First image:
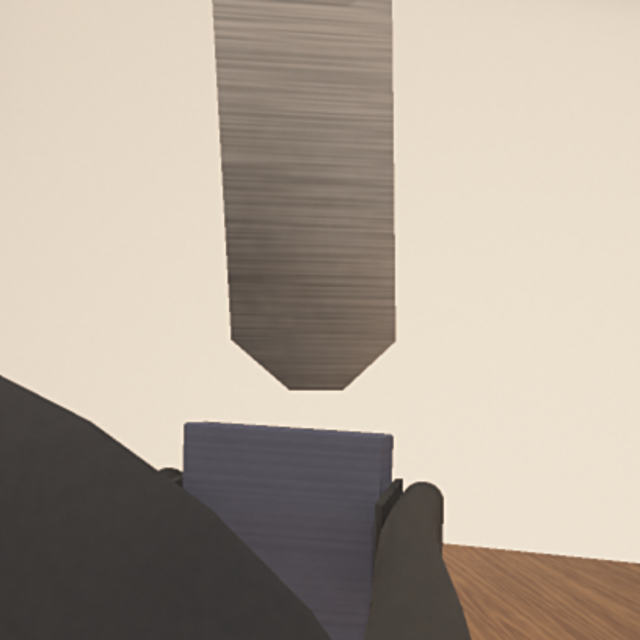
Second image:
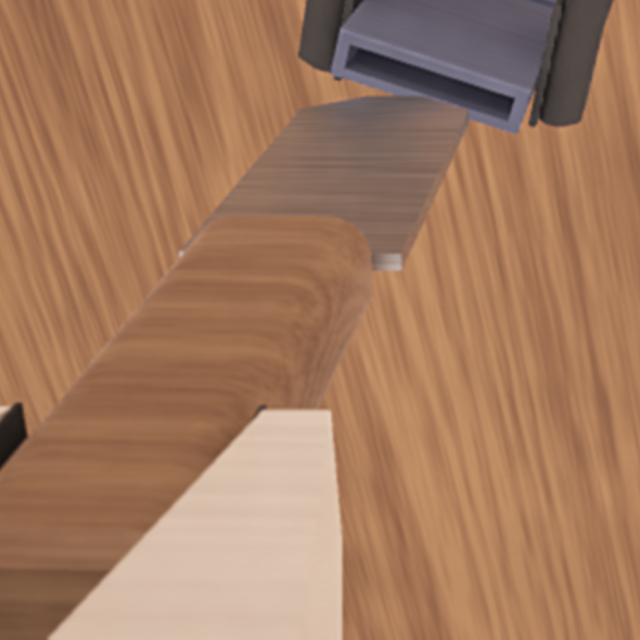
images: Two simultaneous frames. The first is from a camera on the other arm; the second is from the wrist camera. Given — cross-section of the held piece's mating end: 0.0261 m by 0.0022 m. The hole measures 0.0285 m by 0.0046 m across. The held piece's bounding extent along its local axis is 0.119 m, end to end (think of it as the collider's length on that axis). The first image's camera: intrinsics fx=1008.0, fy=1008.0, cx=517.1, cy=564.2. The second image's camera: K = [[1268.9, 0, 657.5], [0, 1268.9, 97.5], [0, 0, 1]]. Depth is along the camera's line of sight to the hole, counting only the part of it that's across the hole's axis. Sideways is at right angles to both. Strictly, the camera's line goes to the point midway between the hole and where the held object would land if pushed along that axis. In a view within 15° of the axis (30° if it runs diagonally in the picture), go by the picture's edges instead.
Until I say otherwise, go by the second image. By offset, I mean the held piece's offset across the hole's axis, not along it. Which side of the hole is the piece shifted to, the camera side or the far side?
The far side, 2.2 mm.

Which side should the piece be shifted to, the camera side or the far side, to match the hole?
The camera side, 2.2 mm.

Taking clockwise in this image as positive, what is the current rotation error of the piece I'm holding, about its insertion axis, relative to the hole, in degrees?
-18.0°

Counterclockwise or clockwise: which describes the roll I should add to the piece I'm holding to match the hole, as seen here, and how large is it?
Clockwise, 18.0°.

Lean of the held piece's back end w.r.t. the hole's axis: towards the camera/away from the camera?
towards

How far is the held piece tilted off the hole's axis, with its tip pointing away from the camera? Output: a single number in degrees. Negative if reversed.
7.4

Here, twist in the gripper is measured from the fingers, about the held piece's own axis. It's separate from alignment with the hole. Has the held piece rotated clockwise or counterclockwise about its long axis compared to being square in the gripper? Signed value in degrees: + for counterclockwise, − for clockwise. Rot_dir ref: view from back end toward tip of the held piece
0.0

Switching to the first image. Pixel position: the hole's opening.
(290, 428)

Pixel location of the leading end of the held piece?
(316, 389)

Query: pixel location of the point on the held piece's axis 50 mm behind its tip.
(305, 55)

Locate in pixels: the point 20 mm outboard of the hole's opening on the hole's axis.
(293, 303)

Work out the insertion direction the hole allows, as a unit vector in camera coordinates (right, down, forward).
[-0.06, 0.99, 0.16]

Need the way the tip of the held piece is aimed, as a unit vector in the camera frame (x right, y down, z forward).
[-0.02, 0.96, 0.28]

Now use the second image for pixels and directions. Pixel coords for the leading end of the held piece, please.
(395, 99)

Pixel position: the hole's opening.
(429, 83)

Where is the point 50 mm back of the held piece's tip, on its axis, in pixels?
(311, 228)

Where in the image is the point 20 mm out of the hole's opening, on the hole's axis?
(397, 137)

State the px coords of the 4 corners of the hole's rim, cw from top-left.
(349, 44), (515, 98), (508, 121), (344, 68)

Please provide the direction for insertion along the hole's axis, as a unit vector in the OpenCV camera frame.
[0.08, -0.42, 0.90]

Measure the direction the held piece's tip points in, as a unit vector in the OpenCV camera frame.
[0.01, -0.32, 0.95]

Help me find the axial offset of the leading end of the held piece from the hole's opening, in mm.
6.4 mm

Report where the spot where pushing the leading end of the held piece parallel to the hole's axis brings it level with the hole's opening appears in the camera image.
(406, 82)

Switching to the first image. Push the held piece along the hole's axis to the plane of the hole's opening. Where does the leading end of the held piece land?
(315, 429)

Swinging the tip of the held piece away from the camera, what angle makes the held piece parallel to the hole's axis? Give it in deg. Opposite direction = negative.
-6.5

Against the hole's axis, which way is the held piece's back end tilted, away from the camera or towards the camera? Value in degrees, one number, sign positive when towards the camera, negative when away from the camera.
6.5

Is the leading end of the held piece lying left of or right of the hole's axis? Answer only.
right

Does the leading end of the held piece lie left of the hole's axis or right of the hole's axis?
right
